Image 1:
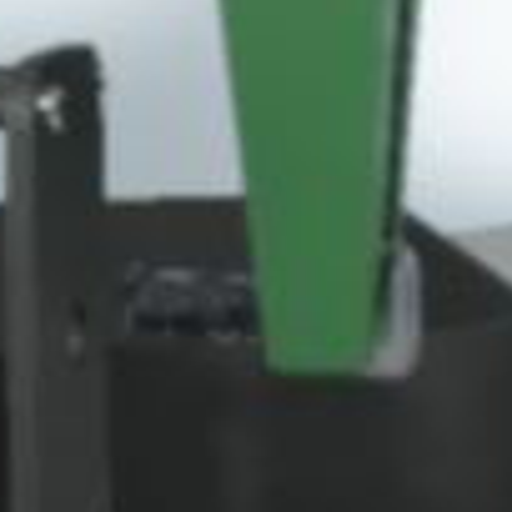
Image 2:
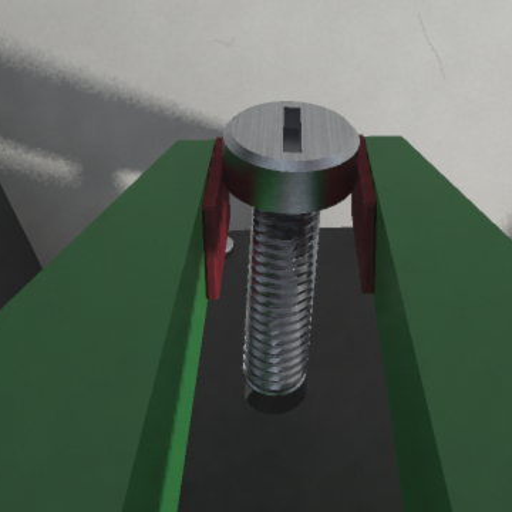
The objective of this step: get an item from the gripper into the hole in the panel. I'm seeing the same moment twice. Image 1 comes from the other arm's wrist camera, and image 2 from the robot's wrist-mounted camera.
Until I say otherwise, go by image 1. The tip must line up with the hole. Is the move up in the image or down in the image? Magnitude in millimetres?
Down, 4 mm
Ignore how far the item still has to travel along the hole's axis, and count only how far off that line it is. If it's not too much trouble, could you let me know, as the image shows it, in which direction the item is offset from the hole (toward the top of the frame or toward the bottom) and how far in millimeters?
Toward the top of the frame, 4 mm
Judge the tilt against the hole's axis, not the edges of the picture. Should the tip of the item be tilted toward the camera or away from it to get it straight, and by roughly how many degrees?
Toward the camera, 4°
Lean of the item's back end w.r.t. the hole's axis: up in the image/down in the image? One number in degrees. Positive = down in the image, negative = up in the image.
1
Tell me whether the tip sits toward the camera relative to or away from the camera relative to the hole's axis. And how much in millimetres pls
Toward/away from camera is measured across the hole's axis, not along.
Toward, 1 mm
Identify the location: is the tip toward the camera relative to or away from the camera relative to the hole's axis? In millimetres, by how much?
Toward, 1 mm
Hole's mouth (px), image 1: (78, 334)
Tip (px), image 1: (131, 301)
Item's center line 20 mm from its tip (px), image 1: (297, 307)
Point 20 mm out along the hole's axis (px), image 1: (245, 338)
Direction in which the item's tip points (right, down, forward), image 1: [-0.97, -0.01, 0.23]
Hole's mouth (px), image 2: (275, 386)
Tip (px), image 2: (274, 372)
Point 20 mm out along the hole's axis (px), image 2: (273, 255)
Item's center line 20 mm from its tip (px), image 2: (284, 231)
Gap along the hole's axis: 6 mm
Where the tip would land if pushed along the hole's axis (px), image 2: (275, 413)
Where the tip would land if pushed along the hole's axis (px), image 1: (77, 300)
